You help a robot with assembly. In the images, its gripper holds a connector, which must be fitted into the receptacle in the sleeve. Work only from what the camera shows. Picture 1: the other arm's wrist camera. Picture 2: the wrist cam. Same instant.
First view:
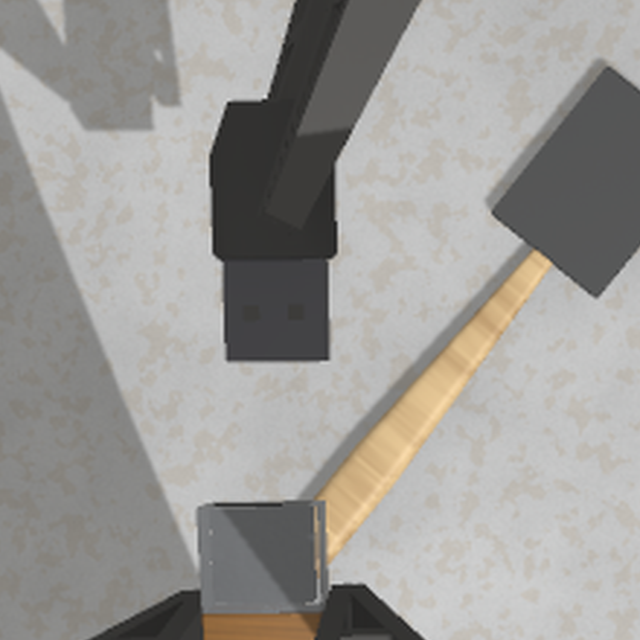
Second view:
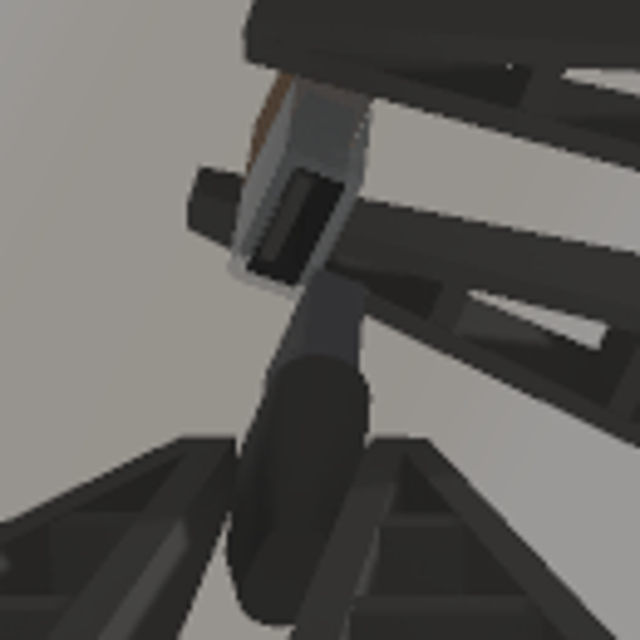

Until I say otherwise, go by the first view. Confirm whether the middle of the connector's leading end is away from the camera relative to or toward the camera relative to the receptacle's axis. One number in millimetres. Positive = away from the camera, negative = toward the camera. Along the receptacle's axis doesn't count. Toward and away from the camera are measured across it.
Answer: -3

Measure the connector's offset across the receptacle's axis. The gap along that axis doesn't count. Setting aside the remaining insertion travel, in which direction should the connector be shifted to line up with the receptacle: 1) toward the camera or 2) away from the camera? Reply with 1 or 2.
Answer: 2

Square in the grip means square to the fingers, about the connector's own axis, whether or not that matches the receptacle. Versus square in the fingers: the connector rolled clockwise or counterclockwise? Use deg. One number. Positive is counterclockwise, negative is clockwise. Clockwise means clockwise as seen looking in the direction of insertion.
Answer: -23.8

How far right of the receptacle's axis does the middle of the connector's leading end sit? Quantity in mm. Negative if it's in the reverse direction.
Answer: 3

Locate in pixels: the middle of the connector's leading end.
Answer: [278, 361]

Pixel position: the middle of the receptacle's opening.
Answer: [261, 504]

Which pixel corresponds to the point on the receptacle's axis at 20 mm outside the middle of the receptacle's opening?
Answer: [254, 339]

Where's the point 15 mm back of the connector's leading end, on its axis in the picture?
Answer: [274, 233]

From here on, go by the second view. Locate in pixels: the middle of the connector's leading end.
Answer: [315, 329]

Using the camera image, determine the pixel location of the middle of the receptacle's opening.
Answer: [295, 228]

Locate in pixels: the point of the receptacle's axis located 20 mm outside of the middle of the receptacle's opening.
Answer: [274, 371]

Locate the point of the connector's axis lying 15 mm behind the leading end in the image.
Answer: [301, 447]

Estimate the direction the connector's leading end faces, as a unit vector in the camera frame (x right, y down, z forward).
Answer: [-0.03, -0.65, 0.76]

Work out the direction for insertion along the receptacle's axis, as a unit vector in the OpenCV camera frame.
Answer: [-0.02, -0.66, 0.75]

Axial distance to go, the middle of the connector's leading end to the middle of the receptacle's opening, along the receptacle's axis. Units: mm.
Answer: 17 mm

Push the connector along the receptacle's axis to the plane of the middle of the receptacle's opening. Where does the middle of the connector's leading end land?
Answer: [330, 208]

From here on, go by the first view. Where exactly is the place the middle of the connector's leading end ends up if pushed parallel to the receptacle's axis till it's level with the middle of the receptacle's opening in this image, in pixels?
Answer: [284, 505]

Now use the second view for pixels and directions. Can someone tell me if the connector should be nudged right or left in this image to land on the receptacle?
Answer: It should be nudged left.
